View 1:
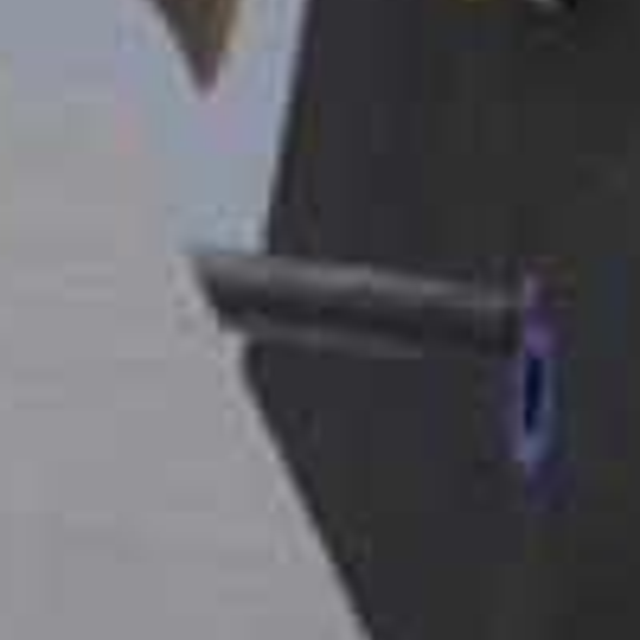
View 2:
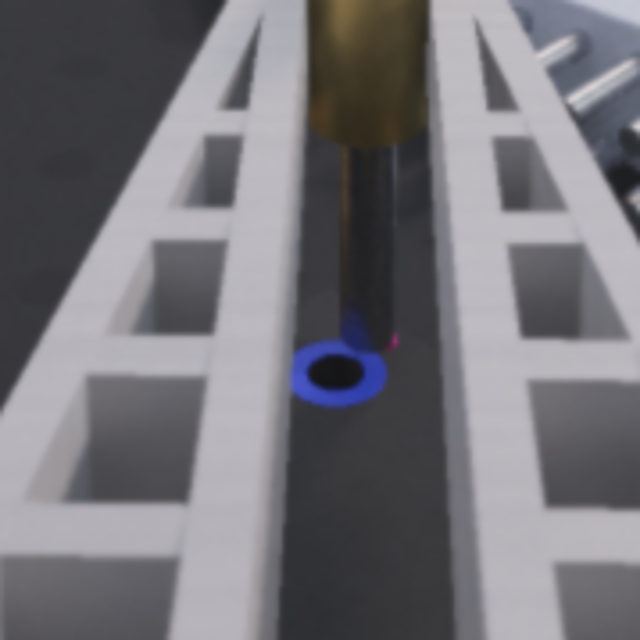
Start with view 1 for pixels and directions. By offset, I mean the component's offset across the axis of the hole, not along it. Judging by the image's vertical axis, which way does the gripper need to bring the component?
Down
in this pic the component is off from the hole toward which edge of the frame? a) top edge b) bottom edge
a
